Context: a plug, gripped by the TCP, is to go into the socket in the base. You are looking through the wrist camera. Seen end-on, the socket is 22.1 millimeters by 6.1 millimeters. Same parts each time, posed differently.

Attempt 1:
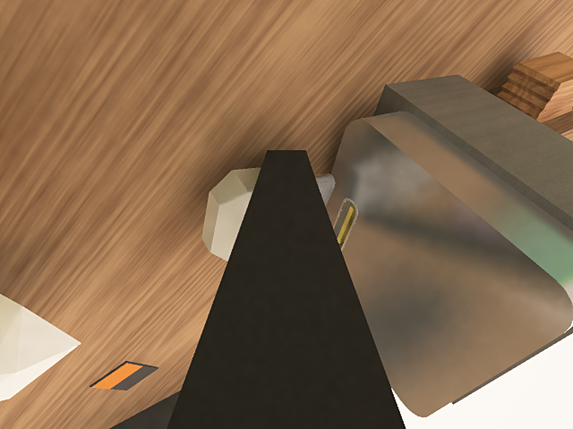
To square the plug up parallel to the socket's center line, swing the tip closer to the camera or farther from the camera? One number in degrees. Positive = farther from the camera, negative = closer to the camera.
-7
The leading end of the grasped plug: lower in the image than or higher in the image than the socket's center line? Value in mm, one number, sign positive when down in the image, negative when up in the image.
-9.9
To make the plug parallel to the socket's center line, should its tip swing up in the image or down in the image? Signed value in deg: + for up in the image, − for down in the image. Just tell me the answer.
5
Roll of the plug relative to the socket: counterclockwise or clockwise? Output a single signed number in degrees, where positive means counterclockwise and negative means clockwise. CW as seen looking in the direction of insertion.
2

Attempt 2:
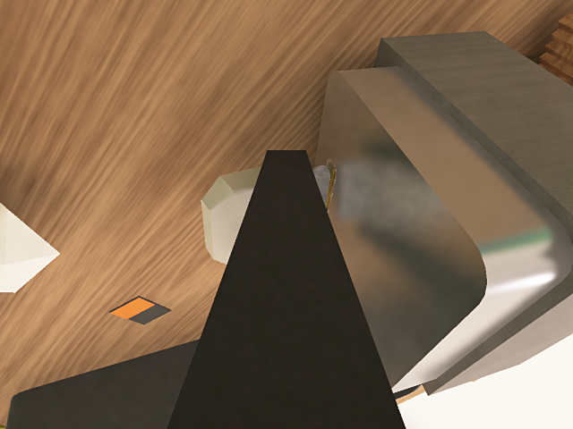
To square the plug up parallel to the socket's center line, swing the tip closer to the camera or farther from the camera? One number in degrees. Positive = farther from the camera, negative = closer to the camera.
-14
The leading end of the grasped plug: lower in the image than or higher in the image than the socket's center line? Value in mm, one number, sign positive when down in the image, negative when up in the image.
1.7
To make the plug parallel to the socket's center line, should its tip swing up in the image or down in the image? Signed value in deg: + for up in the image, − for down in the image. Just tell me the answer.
-6
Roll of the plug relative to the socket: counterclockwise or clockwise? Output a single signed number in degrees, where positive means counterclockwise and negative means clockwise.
11

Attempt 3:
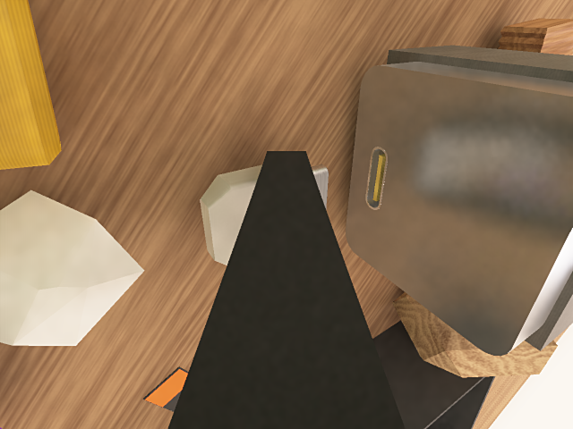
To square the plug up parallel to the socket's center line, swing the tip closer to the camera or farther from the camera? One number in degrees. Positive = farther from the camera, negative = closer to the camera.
0
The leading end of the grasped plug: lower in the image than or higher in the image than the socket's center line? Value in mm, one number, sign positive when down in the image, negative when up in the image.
0.0
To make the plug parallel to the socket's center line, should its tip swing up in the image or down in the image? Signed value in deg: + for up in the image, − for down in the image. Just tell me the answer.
0
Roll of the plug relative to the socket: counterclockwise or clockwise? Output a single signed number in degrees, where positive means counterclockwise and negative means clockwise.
0

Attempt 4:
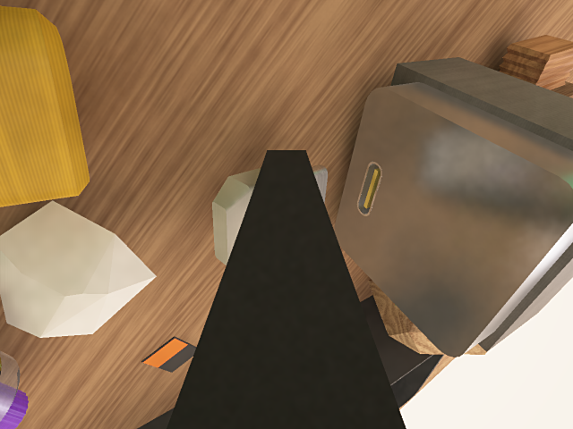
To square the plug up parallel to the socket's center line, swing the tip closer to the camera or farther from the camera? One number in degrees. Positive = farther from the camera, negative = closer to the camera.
-12
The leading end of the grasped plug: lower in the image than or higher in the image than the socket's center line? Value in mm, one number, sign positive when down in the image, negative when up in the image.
-3.2
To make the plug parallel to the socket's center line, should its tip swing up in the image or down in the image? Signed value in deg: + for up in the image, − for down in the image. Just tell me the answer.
-3
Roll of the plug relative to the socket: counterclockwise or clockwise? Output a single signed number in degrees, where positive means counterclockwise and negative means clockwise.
11

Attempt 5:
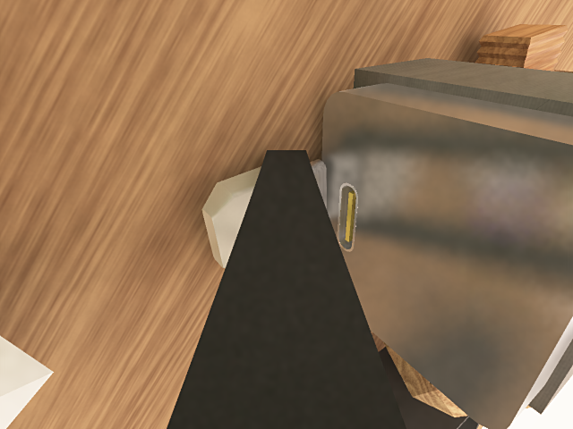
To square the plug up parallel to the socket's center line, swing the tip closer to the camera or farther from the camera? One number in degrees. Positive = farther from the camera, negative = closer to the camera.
1
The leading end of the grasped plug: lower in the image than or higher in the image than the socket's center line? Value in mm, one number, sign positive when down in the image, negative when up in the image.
-11.1
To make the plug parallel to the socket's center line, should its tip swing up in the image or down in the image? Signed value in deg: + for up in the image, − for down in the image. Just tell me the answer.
-4
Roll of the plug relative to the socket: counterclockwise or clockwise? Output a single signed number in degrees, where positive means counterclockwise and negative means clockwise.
0

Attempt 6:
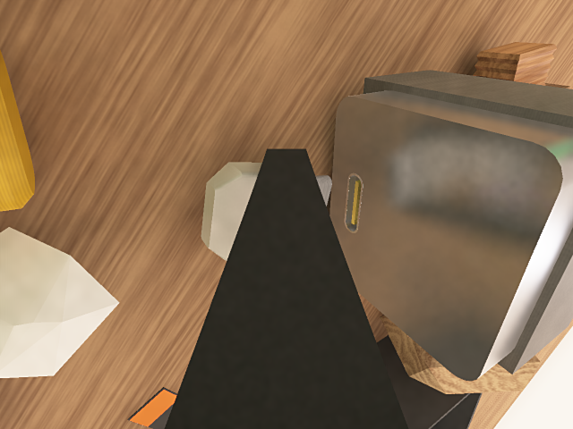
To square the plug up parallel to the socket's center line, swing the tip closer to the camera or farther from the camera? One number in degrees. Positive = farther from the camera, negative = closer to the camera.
-7
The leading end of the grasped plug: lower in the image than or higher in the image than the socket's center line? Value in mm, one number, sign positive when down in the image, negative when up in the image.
-2.6
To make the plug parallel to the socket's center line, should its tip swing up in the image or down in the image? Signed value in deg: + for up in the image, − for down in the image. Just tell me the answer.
10
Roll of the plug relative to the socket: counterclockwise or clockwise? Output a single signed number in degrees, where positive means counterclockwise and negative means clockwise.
-1

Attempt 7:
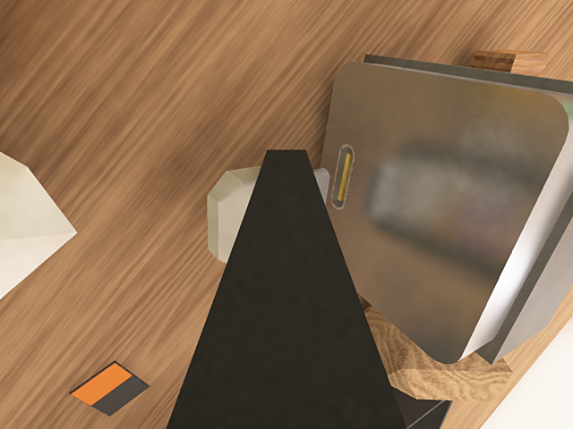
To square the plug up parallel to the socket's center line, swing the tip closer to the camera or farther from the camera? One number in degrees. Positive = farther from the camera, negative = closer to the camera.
-4
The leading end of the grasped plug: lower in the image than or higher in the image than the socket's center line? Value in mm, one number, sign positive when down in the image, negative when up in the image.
6.2
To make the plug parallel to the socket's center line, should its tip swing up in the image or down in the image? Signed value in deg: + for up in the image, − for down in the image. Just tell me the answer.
-4
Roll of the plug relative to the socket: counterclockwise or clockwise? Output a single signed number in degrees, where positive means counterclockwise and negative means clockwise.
0

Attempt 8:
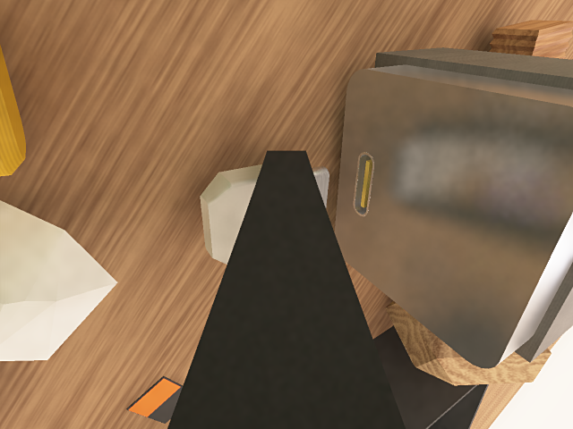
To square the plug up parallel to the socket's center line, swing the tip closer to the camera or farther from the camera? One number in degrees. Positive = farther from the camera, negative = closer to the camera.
0
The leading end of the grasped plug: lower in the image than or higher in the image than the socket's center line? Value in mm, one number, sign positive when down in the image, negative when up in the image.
-0.1
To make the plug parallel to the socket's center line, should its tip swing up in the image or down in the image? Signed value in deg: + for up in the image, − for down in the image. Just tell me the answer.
2
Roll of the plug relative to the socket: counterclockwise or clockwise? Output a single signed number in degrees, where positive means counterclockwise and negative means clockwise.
0
